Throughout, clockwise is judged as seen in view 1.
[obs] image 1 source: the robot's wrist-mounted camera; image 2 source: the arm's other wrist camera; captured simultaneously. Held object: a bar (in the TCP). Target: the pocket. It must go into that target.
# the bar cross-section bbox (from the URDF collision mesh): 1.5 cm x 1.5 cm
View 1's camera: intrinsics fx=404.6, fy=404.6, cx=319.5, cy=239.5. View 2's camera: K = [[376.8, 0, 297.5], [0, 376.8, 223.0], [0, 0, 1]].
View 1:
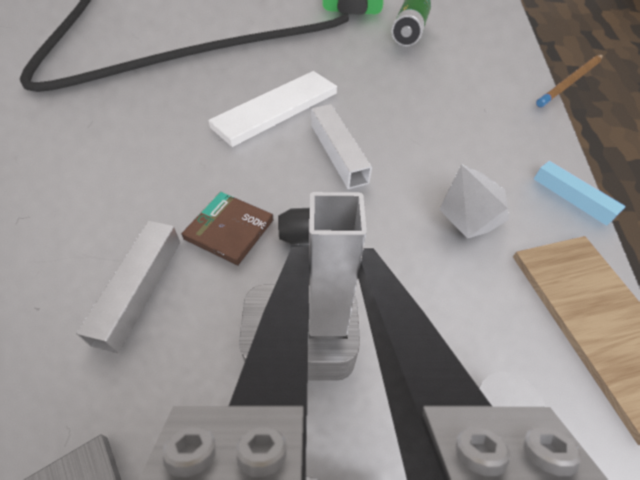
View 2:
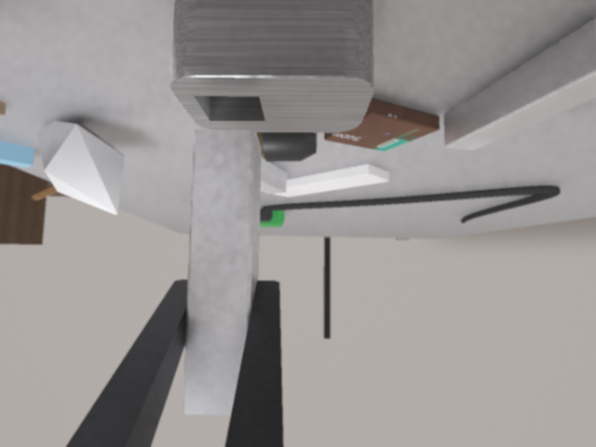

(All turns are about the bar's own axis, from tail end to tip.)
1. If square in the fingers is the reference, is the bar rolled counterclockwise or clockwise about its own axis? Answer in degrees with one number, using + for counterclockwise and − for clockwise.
0
